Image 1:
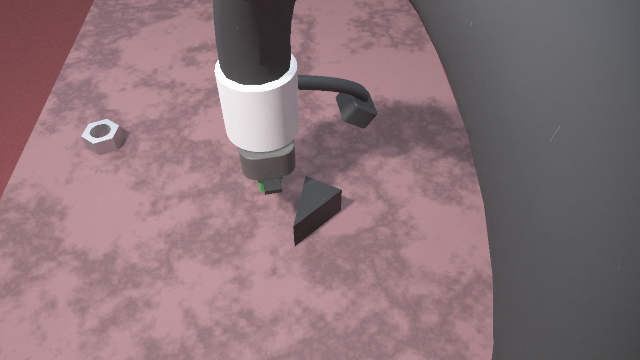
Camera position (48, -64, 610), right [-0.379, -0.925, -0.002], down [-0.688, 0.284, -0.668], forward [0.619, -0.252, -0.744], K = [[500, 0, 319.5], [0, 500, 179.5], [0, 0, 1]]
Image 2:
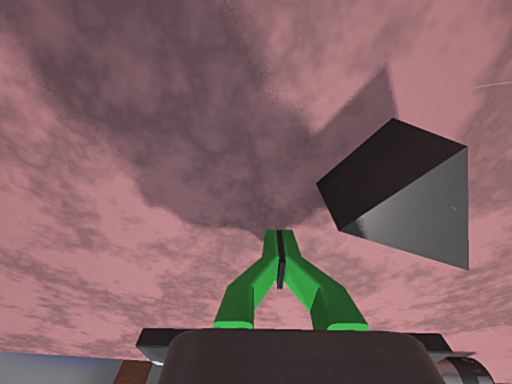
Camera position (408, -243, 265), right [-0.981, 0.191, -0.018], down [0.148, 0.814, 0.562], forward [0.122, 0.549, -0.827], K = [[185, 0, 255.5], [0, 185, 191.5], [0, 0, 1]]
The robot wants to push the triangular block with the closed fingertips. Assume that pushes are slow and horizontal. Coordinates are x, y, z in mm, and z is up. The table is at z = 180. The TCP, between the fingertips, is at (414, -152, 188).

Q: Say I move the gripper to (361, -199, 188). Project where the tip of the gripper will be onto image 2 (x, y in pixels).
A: (384, 159)

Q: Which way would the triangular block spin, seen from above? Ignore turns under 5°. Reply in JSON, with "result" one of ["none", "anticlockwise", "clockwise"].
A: {"result": "clockwise"}
